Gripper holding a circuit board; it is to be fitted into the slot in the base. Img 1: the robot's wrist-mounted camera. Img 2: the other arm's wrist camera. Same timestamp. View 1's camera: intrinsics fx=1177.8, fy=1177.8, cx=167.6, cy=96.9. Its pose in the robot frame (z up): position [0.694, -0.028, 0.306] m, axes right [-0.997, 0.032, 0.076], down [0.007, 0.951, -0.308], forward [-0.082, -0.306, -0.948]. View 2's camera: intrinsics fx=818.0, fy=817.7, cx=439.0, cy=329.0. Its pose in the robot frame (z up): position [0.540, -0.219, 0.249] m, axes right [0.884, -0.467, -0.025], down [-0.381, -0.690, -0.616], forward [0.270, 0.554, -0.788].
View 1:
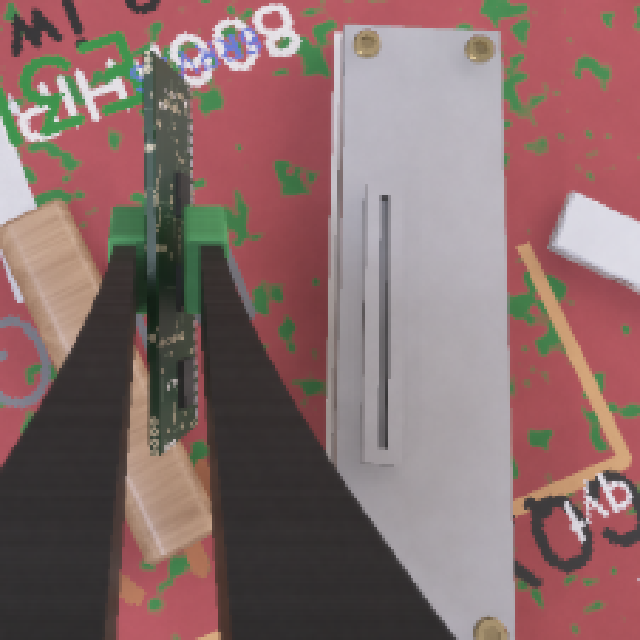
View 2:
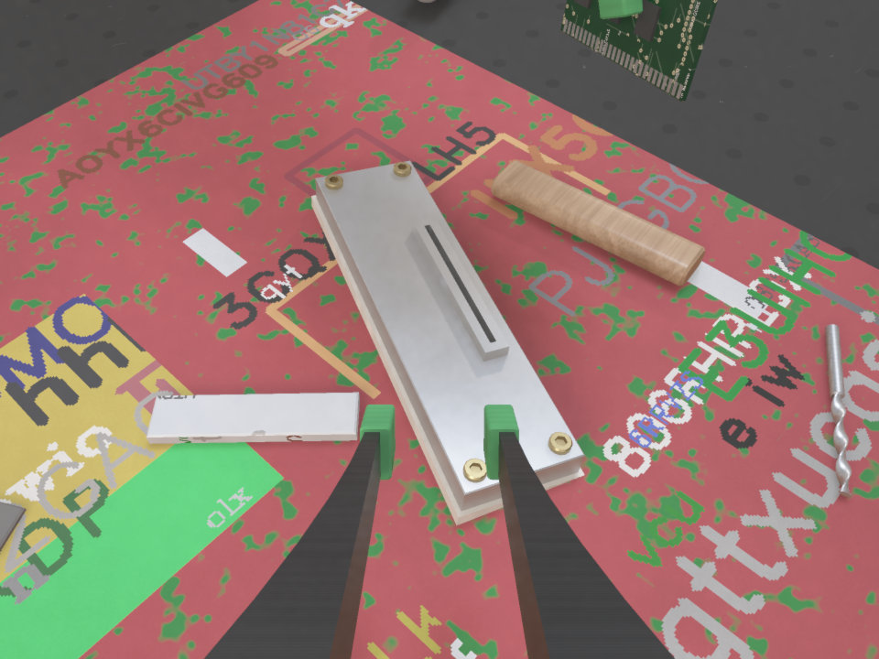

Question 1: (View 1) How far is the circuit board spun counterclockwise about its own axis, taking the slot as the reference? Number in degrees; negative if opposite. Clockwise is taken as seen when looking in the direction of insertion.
3.7
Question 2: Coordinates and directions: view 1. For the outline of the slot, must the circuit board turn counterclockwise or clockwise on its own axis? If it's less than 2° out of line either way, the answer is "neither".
Clockwise
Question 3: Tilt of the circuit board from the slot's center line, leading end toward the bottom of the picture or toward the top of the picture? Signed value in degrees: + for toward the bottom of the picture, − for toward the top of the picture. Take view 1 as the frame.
-10.2
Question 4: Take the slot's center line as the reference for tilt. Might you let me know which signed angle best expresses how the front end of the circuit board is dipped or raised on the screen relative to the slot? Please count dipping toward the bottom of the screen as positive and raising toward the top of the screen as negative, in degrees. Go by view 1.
-10.2°
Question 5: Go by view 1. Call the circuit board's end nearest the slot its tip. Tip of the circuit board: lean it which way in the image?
Left
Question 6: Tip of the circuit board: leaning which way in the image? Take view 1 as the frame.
Right
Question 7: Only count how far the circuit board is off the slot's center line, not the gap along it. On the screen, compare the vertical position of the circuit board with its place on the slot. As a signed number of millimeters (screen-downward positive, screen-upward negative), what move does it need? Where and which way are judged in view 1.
+1.2 mm
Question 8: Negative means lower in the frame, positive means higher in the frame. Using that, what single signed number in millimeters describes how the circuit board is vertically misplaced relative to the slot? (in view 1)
+1.2 mm
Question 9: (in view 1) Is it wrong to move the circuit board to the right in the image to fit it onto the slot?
No
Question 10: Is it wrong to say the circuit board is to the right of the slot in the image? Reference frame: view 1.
Yes
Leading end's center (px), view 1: [190, 250]
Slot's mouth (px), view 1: [384, 318]
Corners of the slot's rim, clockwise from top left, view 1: [380, 196], [389, 196], [388, 448], [378, 447]
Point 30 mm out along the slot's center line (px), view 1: [404, 297]
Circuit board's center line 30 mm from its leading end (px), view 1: [154, 248]
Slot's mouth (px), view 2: [458, 280]
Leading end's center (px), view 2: [617, 63]
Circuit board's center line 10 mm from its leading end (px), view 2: [627, 27]
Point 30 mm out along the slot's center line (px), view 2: [468, 211]
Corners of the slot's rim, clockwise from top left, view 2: [424, 226], [430, 225], [496, 340], [489, 342]
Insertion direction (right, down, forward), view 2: [-0.09, 0.65, 0.76]
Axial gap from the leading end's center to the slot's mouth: 73.0 mm
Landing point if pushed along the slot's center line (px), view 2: [565, 251]
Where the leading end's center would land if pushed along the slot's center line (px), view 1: [198, 313]
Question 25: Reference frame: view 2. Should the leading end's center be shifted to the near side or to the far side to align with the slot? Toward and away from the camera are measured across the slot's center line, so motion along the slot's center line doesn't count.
Near side
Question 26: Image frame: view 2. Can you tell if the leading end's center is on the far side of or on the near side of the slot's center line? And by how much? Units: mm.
Far side, 24.4 mm
